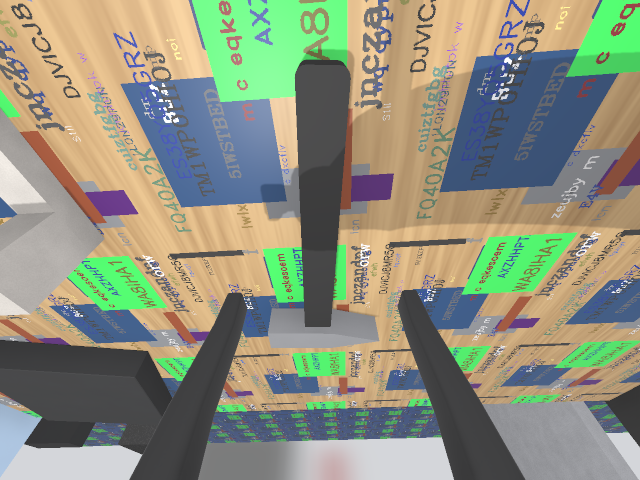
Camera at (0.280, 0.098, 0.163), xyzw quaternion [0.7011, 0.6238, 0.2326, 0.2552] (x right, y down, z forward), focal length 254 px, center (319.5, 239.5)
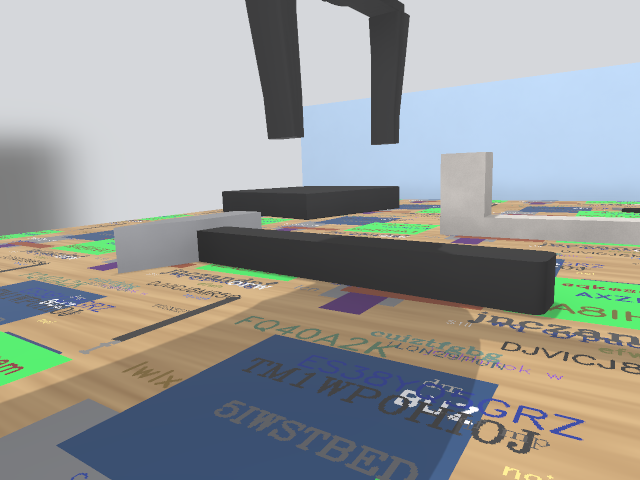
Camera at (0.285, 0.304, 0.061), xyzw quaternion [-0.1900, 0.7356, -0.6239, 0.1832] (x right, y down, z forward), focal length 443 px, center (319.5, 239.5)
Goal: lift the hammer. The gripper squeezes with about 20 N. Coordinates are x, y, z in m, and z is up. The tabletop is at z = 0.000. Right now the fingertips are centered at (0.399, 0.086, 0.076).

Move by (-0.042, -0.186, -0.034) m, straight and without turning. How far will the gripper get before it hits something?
About 0.130 m

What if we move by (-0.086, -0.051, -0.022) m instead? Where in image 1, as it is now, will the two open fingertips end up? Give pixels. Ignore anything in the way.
(76, 146) and (281, 142)

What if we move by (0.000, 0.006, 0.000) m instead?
(255, 300) and (410, 298)
